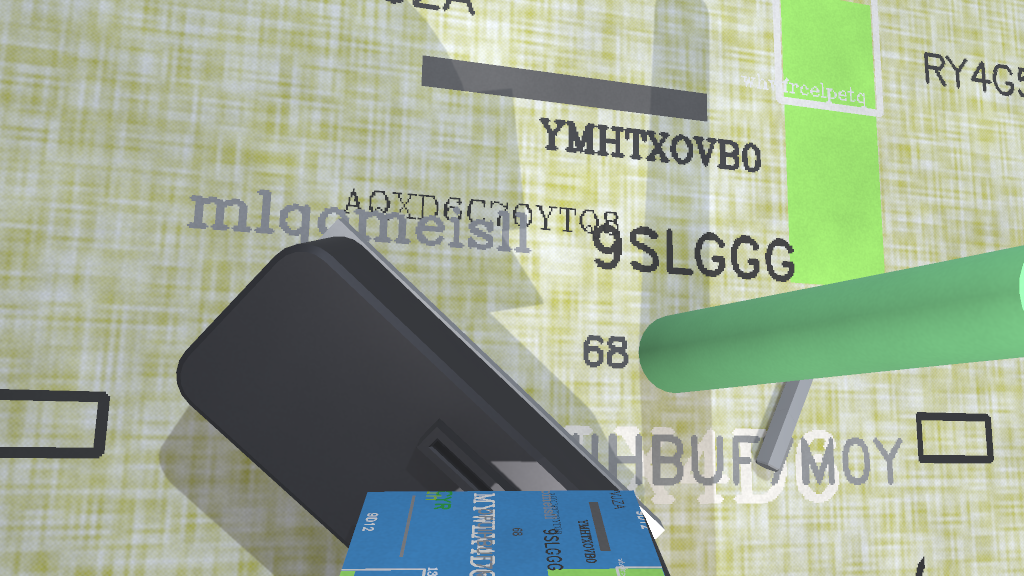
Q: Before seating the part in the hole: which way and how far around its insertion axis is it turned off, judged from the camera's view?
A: counterclockwise 44.0°

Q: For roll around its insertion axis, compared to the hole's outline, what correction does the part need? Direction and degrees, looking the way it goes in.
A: Clockwise 44.0°

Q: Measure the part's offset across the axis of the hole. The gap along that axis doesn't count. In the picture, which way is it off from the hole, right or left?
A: left

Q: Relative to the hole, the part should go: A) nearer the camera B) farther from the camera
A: B

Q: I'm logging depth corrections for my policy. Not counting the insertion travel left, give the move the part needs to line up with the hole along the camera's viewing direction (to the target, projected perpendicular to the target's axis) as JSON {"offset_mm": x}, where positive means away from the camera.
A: {"offset_mm": 10.0}

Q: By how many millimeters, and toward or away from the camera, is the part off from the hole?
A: 10.0 mm toward the camera.

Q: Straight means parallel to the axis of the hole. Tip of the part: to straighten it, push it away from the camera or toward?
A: Away

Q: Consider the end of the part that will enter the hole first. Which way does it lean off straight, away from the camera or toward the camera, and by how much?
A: Toward the camera, 6.3°
